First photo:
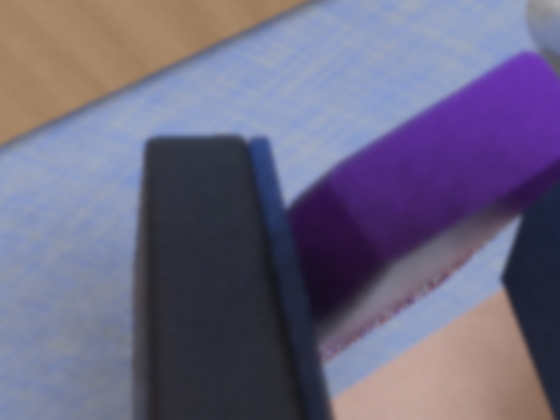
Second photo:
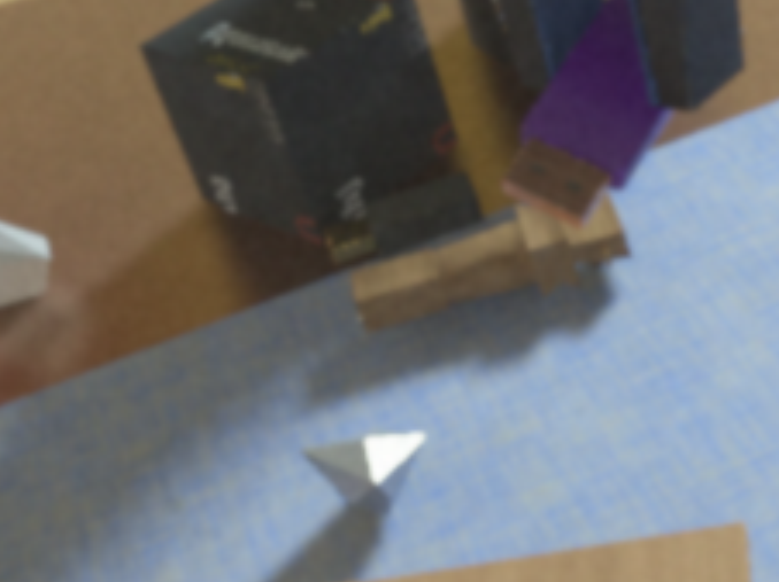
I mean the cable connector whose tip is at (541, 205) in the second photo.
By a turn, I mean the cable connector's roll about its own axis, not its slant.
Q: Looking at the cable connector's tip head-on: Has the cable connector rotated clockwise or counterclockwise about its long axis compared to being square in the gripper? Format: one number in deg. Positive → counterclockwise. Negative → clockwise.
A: -27
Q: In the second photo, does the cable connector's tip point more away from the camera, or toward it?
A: toward
